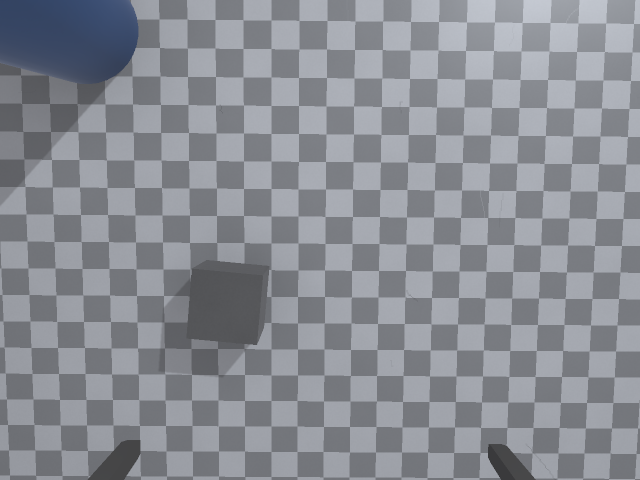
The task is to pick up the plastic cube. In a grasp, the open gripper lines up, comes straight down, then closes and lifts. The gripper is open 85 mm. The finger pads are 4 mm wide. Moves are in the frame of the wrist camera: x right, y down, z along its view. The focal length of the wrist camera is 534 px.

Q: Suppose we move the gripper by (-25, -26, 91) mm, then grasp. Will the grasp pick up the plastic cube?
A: Yes.

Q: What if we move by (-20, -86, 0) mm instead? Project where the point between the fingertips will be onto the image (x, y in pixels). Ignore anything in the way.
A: (231, 94)

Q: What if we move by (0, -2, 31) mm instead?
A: (315, 402)

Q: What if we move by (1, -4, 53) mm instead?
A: (318, 377)
